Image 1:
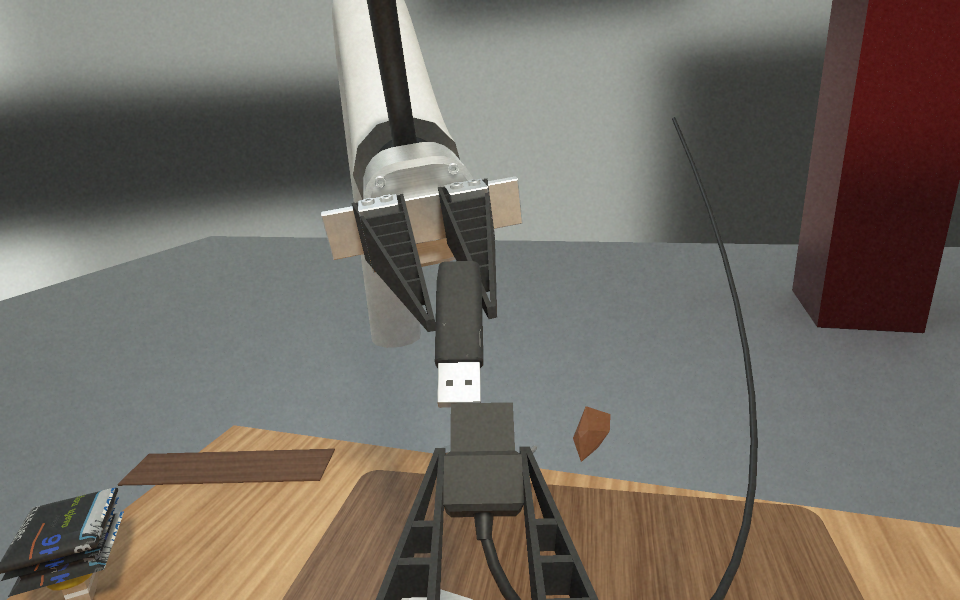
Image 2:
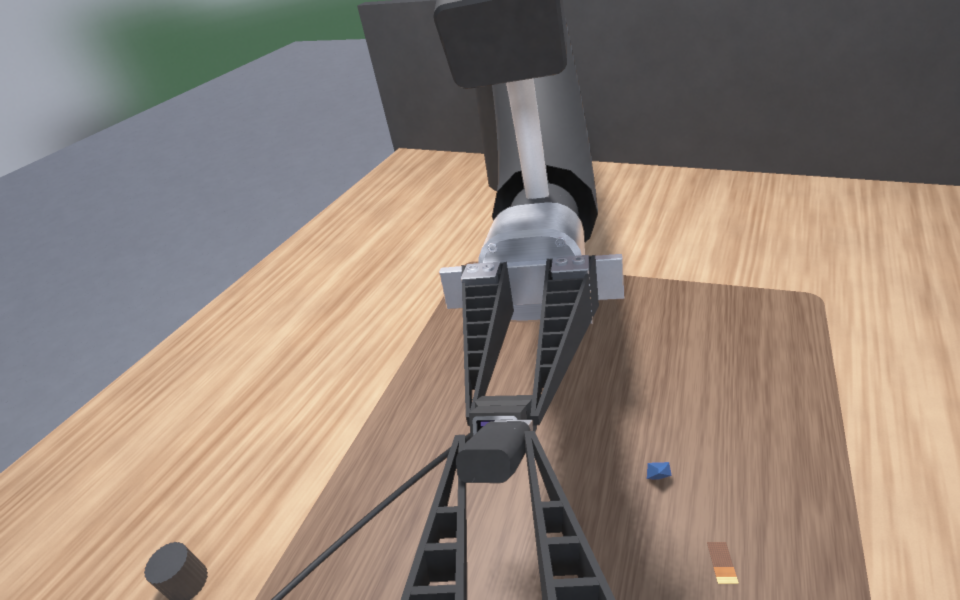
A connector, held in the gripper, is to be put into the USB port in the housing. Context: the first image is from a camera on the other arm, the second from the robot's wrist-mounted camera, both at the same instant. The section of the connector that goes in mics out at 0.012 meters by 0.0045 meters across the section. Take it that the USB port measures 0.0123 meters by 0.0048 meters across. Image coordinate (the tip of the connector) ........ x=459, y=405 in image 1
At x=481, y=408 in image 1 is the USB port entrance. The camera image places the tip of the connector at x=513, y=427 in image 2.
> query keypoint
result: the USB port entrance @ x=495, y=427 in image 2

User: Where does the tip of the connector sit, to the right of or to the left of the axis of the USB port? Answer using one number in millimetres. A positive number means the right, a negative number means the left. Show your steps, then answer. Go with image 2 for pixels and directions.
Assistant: Tip at x=513, y=427, USB port at x=495, y=427
Gap along the axis ≈ 1.0 mm
Pushed straight in, it lands at x=514, y=426
Its miss has a component of 19.2 px to the right
Scale that way ≈ 3.11 px/mm
Offset = 19.2 / 3.11 = 6.2 mm
Answer: +6.2
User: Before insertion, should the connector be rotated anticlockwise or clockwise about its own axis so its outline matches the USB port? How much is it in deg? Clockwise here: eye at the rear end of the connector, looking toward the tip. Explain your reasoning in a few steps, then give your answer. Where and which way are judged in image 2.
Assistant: Across its tip, its midline runs from x=495, y=427 to x=532, y=427
Matched to the USB port, that would run from x=495, y=427 to x=532, y=427
So it's rolled about 0°
Answer: 0°
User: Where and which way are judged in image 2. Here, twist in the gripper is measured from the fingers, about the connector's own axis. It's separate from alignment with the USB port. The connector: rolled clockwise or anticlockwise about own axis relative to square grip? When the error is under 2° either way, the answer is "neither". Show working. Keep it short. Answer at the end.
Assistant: Across its tip, its midline runs from x=495, y=427 to x=532, y=427
Square in the fingers, that would run from x=495, y=427 to x=532, y=427
So it's rolled about 0°
Answer: neither
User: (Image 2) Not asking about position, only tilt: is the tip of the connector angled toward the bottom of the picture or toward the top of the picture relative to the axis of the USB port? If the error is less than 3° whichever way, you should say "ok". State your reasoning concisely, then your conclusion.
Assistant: Tip at x=513, y=427
30 mm back along its center line: x=495, y=450
If it were straight, that would be at x=495, y=451
The difference has a component of 1.0 px toward the top of the picture
At about 3.85 px/mm, that's 1.0 / 3.85 = 0.3 mm
Its rear end leans asin(0.3 / 30) = 1° that way, so its tip points toward the bottom of the picture
Answer: ok
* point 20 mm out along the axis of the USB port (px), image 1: x=480, y=343
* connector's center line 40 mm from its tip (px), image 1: x=459, y=282
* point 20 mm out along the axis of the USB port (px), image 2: x=481, y=442
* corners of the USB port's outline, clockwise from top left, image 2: x=476, y=420, x=513, y=419, x=514, y=434, x=476, y=434
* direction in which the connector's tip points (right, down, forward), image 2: [0.22, 0.03, 0.98]
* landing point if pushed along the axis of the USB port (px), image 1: x=459, y=408
